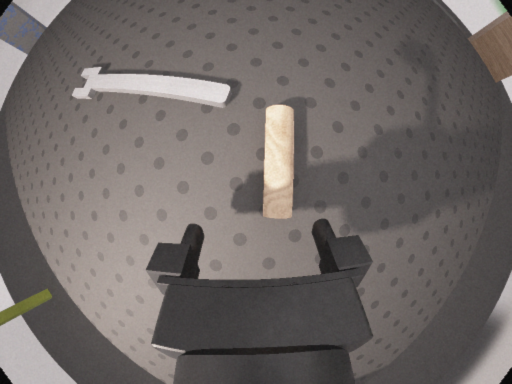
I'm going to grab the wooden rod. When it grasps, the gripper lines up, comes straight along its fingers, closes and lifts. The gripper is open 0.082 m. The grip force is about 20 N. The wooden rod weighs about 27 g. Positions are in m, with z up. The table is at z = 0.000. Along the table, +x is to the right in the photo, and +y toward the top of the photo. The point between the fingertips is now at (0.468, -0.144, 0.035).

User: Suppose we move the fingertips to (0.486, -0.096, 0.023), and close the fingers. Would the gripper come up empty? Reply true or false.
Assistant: true

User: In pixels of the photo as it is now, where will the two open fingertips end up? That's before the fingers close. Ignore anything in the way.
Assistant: (229, 170) and (328, 167)
